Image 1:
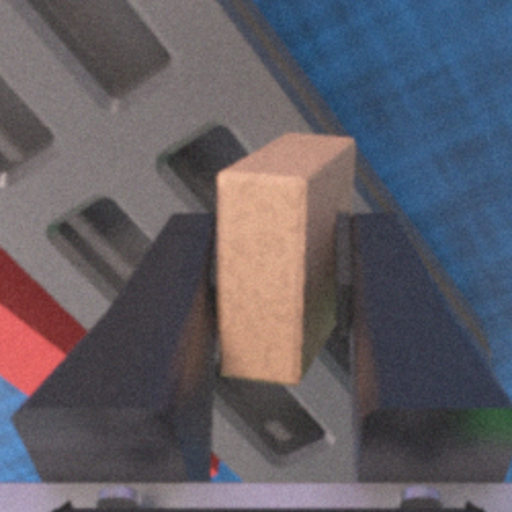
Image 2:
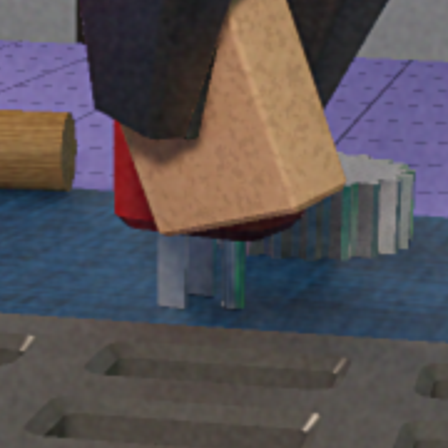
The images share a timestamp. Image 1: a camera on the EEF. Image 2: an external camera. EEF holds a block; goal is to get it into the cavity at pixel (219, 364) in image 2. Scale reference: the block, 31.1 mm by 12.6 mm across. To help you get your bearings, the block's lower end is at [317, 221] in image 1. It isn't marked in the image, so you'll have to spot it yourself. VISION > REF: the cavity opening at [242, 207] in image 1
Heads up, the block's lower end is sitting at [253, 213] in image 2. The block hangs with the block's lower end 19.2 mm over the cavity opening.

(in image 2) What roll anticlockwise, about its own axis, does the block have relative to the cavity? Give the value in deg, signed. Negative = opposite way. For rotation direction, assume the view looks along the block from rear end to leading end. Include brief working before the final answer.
Across its leading end, its midline runs from [229, 225] to [275, 202]
Matched to the cavity, that would run from [246, 220] to [259, 206]
So it's rolled about 34° clockwise
Final answer: -34
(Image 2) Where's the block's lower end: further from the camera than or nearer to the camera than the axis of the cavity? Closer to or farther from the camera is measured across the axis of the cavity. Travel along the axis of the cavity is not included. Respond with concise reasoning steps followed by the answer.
Image 2: leading end at [253, 213], cavity at [219, 364]
Image 1: leading end at [317, 221], cavity at [242, 207]
Let g be the gap along the axis, d the offset away from image 2's camera, and s the offset to the right in image 2
s ≈ 4.6 mm
In image 2 it looks 23.1 mm out along the axis: 0.96 g + 0.27 d = 23.1
In image 1 it looks -0.2 mm out along the axis: 0.52 g - 0.71 d + 0.47 s = -0.2
Solving: g = 19.2 mm, d = 17.4 mm
Final answer: further
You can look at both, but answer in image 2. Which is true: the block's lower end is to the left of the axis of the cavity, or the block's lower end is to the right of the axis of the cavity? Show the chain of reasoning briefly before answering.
Leading end at [253, 213], cavity at [219, 364]
Gap along the axis ≈ 19.2 mm
Pushed straight in, it lands at [250, 335]
Its miss has a component of 30.4 px to the right
Scale that way ≈ 6.63 px/mm
Offset = 30.4 / 6.63 = 4.6 mm
Final answer: right
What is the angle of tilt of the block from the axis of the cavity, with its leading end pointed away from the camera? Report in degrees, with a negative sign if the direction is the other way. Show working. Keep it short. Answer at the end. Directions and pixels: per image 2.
If it were straight, the block would be seen about 79° from end-on
It's seen about 82° from end-on
Its rear end leans 82 - 79 = 3° further from the camera, so its leading end points nearer to the camera
Final answer: -3
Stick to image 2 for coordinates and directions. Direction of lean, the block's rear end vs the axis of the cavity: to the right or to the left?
left
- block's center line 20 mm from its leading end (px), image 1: [287, 253]
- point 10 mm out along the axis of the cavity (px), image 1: [237, 234]
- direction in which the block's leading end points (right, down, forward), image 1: [0.23, -0.29, 0.93]
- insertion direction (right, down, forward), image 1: [0.03, -0.56, 0.83]
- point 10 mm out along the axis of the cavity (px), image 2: [220, 298]
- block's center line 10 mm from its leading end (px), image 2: [231, 151]
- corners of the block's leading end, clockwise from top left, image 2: [167, 236], [213, 214], [342, 189], [296, 212]
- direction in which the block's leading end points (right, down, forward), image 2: [0.32, 0.92, 0.25]
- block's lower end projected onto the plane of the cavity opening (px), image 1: [320, 169]
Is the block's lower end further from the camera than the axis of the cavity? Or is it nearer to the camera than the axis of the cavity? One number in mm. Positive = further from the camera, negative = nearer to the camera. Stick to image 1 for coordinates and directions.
-11.0
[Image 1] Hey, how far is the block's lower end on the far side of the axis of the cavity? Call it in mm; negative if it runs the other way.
-11.0
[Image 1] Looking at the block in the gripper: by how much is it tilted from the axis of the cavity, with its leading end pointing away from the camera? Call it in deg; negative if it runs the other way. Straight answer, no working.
15
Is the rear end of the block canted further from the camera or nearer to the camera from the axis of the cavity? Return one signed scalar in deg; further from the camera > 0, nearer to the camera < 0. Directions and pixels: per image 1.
-15
